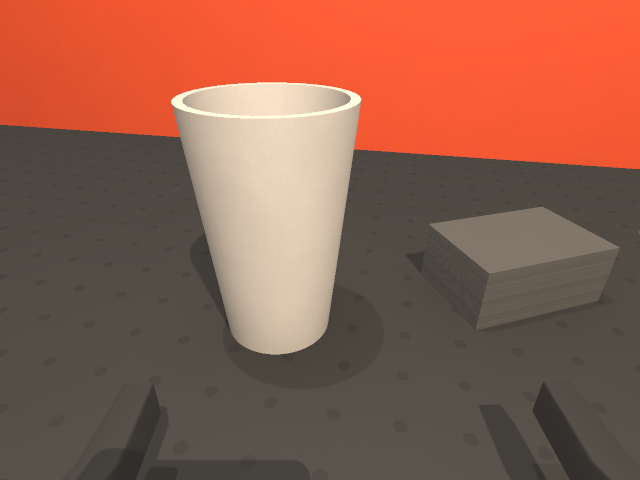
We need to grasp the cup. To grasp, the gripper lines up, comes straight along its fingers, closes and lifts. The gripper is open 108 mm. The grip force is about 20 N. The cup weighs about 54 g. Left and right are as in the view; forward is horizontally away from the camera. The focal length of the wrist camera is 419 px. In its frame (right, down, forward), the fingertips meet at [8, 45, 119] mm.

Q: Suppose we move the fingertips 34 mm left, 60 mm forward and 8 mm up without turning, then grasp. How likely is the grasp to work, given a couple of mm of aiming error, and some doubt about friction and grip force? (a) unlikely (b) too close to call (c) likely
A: b

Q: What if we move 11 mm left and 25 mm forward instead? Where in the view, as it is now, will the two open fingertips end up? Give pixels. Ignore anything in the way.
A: [149, 338] and [471, 337]

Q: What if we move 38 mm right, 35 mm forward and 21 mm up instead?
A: [296, 269] and [619, 268]

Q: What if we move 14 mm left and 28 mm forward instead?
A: [143, 331] and [458, 330]

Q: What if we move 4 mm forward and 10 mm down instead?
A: [167, 411] and [521, 409]

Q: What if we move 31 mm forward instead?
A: [187, 326] and [497, 325]

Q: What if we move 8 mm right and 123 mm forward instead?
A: [250, 212] and [450, 212]

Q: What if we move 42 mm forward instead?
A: [195, 306] and [486, 305]
